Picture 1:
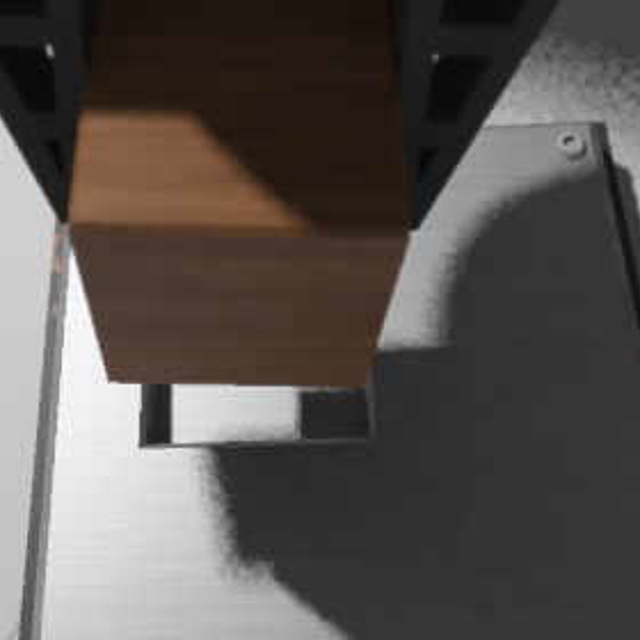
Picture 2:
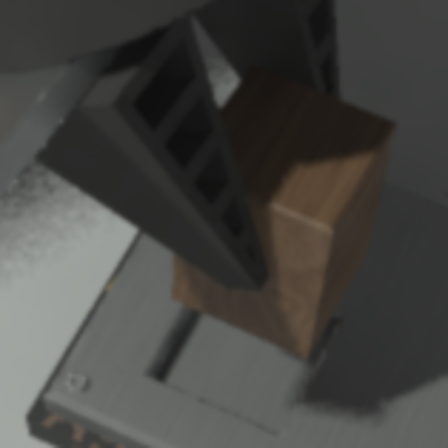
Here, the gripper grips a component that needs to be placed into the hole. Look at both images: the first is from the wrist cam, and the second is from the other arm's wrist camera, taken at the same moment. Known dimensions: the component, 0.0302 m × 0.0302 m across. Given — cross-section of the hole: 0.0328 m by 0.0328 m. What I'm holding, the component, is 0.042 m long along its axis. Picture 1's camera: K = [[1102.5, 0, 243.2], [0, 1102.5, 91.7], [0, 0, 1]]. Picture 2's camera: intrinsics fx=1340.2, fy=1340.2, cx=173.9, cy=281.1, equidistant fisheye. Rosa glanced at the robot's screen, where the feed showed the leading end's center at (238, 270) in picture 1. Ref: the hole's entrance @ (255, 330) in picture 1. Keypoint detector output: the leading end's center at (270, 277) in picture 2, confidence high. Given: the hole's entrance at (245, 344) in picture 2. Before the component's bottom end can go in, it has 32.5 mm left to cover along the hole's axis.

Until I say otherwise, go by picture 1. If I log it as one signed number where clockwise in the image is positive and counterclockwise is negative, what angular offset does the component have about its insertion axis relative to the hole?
2°

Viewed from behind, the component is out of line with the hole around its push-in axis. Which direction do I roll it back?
Counterclockwise

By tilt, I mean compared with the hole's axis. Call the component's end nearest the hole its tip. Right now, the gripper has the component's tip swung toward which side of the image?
Left

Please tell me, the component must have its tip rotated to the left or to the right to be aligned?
To the right.

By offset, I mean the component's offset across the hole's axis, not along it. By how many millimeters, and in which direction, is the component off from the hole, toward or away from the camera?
4 mm toward the camera

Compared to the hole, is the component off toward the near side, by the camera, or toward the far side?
Toward the near side, 4 mm.

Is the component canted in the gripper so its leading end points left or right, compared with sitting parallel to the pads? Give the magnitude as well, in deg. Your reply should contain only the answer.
0°

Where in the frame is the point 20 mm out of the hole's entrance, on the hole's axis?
(244, 280)

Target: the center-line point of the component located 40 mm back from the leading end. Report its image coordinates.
(241, 97)

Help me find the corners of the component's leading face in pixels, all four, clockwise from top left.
(132, 168), (347, 173), (356, 384), (115, 379)

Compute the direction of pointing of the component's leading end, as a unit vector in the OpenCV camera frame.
[-0.01, 0.55, 0.84]

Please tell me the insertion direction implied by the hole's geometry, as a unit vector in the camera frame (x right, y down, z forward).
[0.08, 0.53, 0.85]

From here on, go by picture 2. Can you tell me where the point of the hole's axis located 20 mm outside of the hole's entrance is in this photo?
(250, 301)

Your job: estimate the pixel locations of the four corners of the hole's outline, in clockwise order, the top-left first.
(211, 261), (339, 316), (281, 433), (148, 373)

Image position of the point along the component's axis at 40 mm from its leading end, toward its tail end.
(289, 148)

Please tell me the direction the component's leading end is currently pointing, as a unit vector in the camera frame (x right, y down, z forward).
[-0.03, 0.59, 0.81]

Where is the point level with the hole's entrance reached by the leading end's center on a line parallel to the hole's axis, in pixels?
(260, 350)

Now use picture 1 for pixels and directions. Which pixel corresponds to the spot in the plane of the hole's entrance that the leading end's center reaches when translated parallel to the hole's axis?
(256, 354)

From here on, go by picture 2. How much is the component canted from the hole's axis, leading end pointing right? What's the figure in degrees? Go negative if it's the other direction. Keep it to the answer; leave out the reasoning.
-1

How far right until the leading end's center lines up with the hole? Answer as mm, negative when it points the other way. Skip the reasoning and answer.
-4

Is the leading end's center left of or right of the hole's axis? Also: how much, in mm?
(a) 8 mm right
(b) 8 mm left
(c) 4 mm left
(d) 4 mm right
d
